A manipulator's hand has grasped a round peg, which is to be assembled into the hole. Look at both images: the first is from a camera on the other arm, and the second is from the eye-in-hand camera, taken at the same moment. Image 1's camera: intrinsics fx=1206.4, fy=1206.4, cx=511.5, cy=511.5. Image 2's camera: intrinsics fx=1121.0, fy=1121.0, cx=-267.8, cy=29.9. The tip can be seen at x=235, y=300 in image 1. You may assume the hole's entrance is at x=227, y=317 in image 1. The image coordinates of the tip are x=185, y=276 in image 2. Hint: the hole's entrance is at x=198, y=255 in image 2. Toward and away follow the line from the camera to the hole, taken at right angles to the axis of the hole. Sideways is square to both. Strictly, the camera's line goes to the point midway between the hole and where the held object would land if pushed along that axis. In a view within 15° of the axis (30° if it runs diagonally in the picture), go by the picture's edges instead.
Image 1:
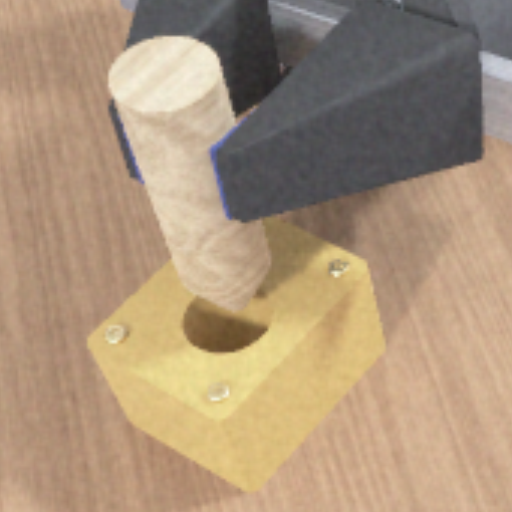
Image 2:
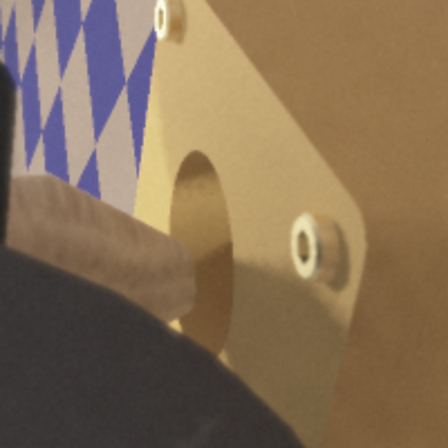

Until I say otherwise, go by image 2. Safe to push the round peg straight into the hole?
No. Tilt the round peg's back end 2.5° up in the image, pivoting on its tip. Shift the round peg 2.0 mm up in the image and 3.1 mm farther from the camera. Then guide it straight in.
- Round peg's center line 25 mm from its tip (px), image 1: x=210, y=219
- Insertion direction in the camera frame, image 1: [0.05, 0.52, 0.85]
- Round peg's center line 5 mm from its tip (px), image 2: x=130, y=277
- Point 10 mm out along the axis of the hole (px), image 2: x=91, y=252
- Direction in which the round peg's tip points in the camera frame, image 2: [0.99, -0.04, -0.12]
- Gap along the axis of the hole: 2.1 mm
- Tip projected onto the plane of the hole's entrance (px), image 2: x=209, y=277
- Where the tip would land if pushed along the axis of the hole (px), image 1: x=238, y=306
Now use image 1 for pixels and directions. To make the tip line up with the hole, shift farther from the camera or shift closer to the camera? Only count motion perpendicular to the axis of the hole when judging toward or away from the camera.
Closer
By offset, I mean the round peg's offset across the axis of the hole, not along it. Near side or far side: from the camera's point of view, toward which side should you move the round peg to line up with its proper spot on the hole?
Near side
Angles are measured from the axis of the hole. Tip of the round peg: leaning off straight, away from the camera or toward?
Away
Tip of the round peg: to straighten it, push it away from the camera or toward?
Toward
